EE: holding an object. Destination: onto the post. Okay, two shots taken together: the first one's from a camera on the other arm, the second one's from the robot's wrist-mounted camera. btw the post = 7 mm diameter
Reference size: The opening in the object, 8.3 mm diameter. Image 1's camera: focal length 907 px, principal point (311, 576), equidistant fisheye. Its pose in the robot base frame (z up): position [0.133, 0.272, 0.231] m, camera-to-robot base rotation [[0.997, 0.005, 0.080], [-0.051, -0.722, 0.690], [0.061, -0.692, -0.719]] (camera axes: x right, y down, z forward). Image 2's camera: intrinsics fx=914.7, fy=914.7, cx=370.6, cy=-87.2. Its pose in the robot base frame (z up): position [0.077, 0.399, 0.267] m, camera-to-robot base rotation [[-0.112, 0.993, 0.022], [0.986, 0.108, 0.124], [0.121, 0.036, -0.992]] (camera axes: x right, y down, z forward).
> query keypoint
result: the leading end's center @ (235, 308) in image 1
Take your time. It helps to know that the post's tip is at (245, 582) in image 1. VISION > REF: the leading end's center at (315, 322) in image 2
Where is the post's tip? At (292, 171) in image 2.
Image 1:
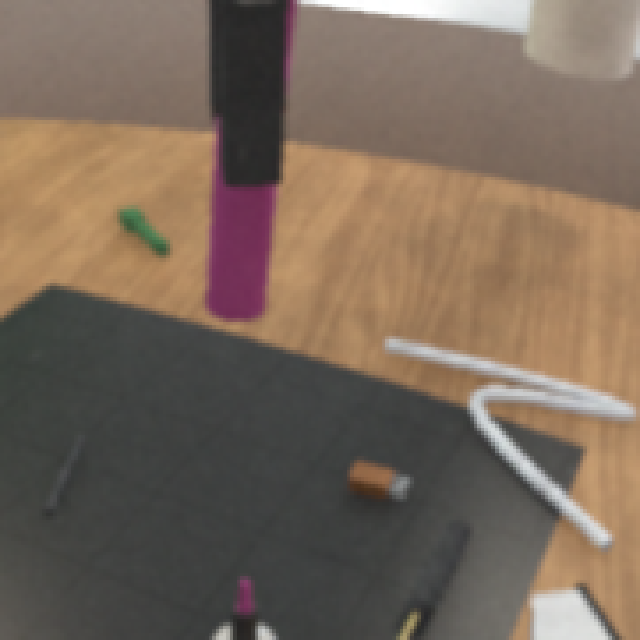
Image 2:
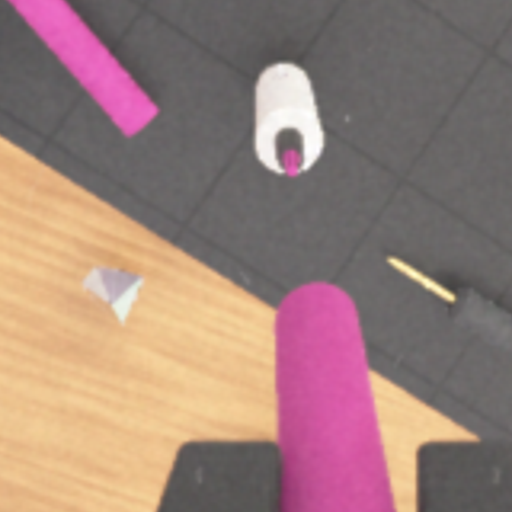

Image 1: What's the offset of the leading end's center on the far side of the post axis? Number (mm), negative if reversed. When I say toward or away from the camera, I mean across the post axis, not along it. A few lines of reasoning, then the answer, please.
Image 1: leading end at (235, 308), post at (245, 582)
Image 2: leading end at (315, 322), post at (292, 171)
Let g be the gap along the axis, d the offset away from image 1's camera, and s the offset to the right in image 1
s ≈ -2.7 mm
In image 1 it looks 47.7 mm out along the axis: 0.69 g + 0.73 d + 0.01 s = 47.7
In image 2 it looks 0.8 mm across the axis (right is positive): 0.98 d - 0.22 s = 0.8
Solving: g = 68.9 mm, d = 0.2 mm
=> 0.2
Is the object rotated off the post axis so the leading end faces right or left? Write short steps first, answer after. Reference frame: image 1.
Leading end at (235, 308)
20 mm back along its center line: (243, 203)
If it were straight, that would be at (237, 203)
The difference has a component of 6.0 px right
At about 6.15 px/mm, that's 6.0 / 6.15 = 1.0 mm
Its back end leans asin(1.0 / 20) = 3° that way, so its leading end points left
=> Left
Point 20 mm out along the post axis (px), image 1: (246, 516)
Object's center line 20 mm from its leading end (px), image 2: (327, 421)
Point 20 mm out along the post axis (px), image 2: (296, 206)
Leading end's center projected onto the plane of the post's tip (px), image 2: (295, 158)
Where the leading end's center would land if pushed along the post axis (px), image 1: (233, 581)
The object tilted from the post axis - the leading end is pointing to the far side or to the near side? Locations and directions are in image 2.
Near side
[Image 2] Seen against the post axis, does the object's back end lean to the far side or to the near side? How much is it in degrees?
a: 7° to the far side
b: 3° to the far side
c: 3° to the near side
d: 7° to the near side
b
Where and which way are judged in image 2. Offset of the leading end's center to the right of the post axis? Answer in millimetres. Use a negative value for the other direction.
0.9
